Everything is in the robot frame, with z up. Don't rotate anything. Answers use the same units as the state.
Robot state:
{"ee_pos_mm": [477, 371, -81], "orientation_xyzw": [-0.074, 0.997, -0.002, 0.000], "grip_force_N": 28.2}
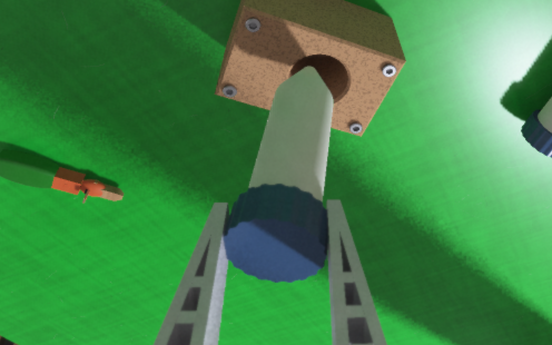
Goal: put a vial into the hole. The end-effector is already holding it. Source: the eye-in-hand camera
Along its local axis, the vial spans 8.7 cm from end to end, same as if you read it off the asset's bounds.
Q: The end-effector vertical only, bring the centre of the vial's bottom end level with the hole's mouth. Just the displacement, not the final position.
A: [0, 0, -3]
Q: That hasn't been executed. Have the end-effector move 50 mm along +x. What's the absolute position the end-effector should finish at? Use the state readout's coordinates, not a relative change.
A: [527, 371, -81]
